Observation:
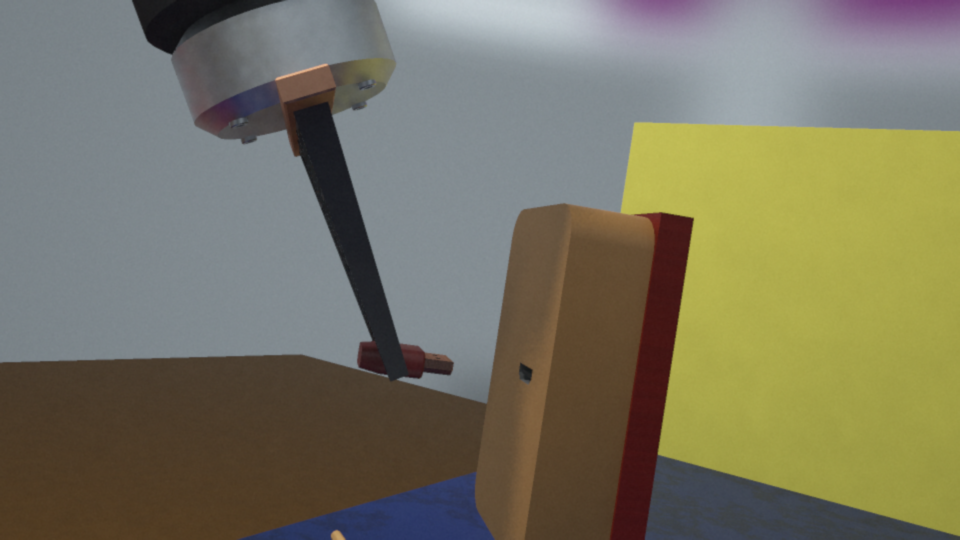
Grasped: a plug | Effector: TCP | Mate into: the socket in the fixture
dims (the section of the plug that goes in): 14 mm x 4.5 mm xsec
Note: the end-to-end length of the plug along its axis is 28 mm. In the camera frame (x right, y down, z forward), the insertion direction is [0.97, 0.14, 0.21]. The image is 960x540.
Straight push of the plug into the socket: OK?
Yes. It's lined up and straight, so slide it straight in.
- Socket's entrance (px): [525, 373]
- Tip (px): [449, 365]
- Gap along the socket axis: 24.5 mm
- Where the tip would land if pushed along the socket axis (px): [524, 374]
